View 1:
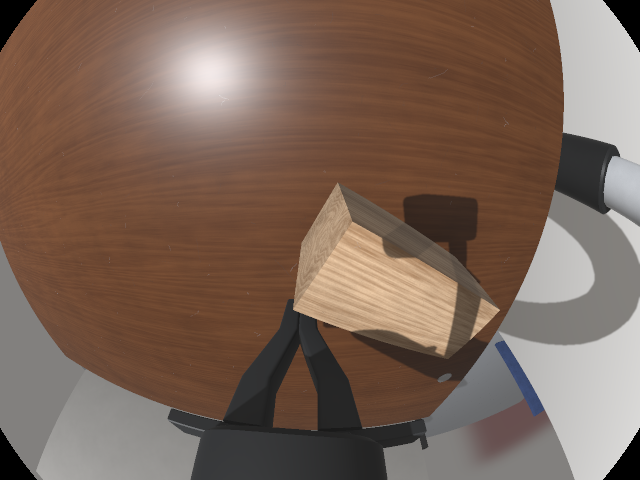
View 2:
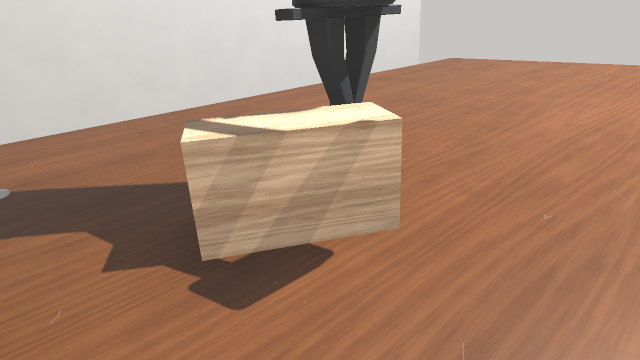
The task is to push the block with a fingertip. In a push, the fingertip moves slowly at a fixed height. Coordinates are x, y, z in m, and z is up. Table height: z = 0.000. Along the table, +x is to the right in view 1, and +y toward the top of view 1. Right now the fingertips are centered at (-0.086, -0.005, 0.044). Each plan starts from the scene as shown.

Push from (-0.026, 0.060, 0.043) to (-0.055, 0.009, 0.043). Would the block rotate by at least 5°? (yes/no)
yes

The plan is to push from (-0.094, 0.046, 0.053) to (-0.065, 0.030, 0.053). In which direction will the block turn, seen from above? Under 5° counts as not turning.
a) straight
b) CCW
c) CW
a

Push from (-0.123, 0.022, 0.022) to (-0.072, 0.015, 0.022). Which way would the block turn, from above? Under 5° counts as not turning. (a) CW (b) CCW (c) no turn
c

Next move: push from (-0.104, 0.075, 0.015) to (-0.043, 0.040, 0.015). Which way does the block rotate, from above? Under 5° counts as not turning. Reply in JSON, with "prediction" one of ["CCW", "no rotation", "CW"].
{"prediction": "CW"}

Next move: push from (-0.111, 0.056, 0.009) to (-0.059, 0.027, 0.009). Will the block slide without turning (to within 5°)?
Yes

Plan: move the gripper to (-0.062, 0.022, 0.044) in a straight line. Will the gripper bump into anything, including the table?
Yes

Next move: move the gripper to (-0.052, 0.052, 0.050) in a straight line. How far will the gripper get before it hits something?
About 0.006 m

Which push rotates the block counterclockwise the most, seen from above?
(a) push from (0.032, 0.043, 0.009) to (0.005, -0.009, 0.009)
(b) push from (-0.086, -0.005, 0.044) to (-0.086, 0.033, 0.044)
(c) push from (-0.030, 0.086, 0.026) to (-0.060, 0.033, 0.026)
(c)
